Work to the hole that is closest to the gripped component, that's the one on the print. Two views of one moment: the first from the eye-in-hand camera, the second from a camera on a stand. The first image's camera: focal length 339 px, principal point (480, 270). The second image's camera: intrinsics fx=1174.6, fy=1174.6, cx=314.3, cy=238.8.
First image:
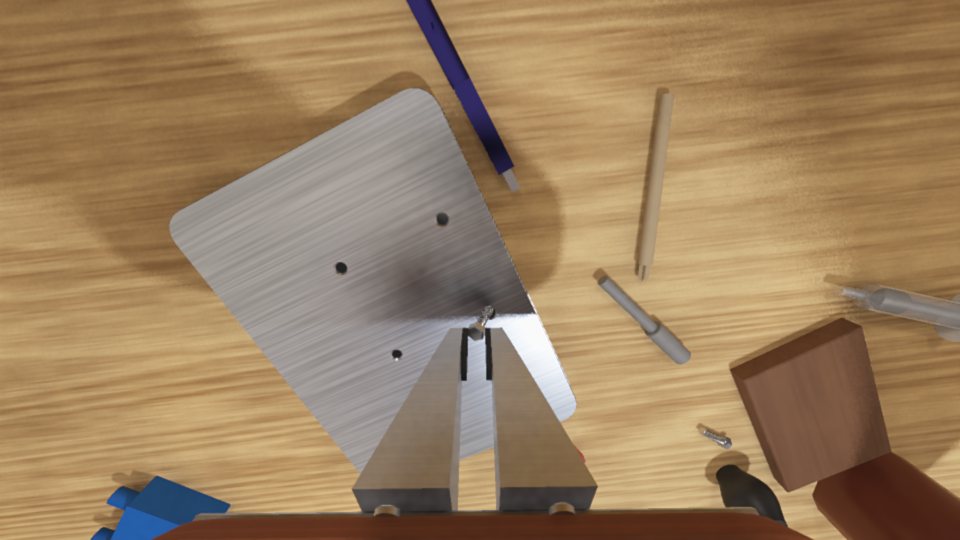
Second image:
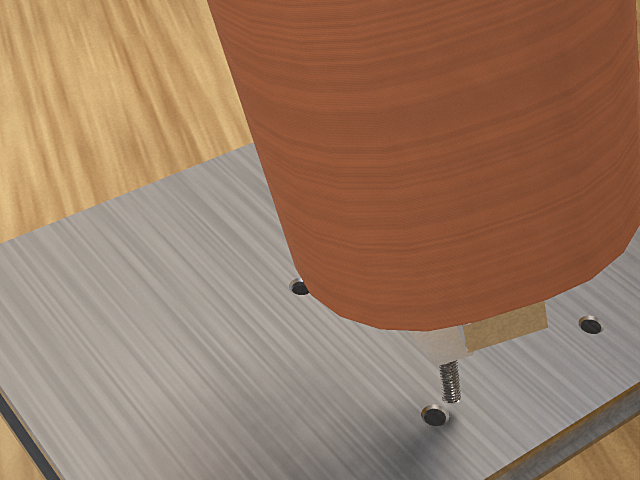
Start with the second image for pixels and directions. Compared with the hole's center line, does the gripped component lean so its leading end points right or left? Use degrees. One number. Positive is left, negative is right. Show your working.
Leading end at (451, 399)
10 mm back along its center line: (447, 357)
If it were straight, that would be at (456, 366)
The difference has a component of 10.4 px left
At about 4.98 px/mm, that's 10.4 / 4.98 = 2.1 mm
Its back end leans asin(2.1 / 10) = 12° that way, so its leading end points right
=> -12
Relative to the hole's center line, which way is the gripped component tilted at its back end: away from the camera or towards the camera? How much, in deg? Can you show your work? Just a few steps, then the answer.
If it were straight, the gripped component would be seen about 42° from end-on
It's seen about 59° from end-on
Its back end leans 59 - 42 = 17° away from the camera, so its leading end points towards the camera
=> away, 17°
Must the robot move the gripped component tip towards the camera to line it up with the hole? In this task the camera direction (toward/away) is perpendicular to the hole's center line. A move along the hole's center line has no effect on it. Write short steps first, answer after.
The second image: leading end at (451, 399), hole at (435, 415)
The first image: leading end at (488, 309), hole at (490, 313)
Let g be the gap along the axis, d the offset away from the second image's camera, and s the offset to the right in the second image
s ≈ 2.9 mm
In the second image it looks 3.7 mm out along the axis: 0.66 g + 0.75 d - 0.01 s = 3.7
In the first image it looks -1.9 mm out along the axis: 0.45 g - 0.44 d - 0.78 s = -1.9
Solving: g = 3.0 mm, d = 2.3 mm
=> yes
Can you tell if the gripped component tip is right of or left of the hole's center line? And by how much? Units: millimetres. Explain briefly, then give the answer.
Leading end at (451, 399), hole at (435, 415)
Gap along the axis ≈ 3.1 mm
Pushed straight in, it lands at (450, 409)
Its miss has a component of 14.0 px right
Scale that way ≈ 4.85 px/mm
Offset = 14.0 / 4.85 = 2.9 mm
=> right, 2.9 mm
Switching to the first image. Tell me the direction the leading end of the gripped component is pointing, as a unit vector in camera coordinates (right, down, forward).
[0.30, -0.40, 0.87]
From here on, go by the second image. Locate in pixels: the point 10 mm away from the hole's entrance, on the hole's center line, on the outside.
(439, 382)
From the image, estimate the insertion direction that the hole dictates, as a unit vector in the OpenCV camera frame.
[-0.03, 0.76, 0.65]
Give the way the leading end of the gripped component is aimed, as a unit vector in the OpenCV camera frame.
[0.13, 0.91, 0.39]
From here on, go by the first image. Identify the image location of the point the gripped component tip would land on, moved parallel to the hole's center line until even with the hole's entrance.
(488, 306)
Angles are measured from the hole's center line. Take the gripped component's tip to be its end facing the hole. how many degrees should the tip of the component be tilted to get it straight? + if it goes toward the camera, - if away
-3°
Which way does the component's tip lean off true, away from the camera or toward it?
Toward
